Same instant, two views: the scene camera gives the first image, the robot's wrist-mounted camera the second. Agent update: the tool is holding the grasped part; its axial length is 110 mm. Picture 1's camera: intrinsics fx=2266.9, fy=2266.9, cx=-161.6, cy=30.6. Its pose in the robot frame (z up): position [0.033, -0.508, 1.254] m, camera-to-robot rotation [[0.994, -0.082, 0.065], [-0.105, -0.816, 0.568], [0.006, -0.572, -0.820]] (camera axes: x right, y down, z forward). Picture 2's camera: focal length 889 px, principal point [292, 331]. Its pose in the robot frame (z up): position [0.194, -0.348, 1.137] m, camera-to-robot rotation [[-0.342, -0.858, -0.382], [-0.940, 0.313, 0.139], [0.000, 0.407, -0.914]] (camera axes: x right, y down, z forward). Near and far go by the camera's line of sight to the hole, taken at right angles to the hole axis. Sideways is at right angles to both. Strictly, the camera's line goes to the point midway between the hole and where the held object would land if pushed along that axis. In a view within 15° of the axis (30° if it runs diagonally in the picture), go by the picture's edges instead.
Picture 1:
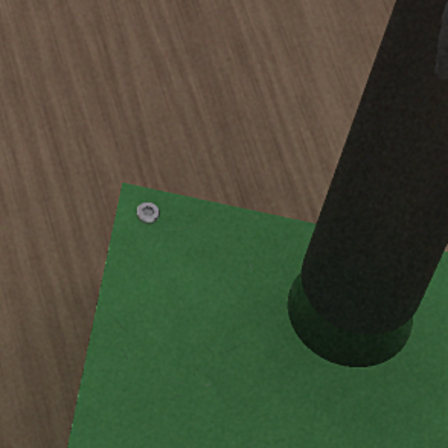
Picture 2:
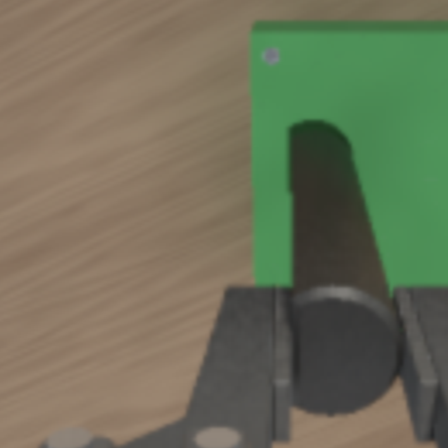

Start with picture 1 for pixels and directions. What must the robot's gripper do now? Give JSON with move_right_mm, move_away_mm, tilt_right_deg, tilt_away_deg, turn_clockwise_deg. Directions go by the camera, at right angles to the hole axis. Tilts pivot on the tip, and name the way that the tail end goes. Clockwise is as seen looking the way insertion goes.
{"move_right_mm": 0.1, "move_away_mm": 0.3, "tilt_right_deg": 0, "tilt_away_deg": 0, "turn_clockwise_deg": 0}
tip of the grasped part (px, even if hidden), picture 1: [360, 284]
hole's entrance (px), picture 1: [350, 311]
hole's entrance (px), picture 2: [312, 160]
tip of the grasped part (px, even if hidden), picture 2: [314, 170]
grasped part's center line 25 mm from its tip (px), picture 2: [317, 196]
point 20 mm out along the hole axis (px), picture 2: [314, 179]
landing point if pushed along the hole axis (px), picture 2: [313, 160]
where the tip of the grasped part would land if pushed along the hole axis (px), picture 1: [348, 312]
